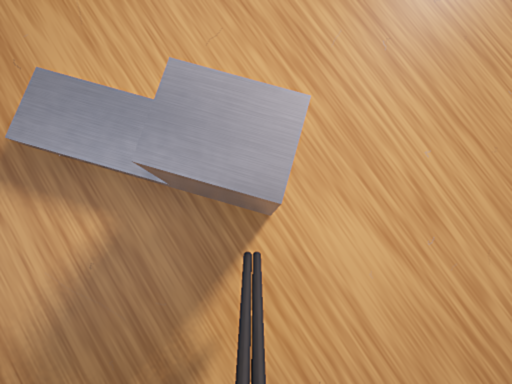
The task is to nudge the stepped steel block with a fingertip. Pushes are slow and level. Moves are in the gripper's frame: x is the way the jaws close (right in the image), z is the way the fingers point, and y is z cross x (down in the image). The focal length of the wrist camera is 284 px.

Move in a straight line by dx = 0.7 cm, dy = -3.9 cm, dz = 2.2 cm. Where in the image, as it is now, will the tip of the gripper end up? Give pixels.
(270, 159)

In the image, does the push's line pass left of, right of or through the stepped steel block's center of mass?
Right of it

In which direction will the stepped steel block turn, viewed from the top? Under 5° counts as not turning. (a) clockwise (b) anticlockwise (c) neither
b
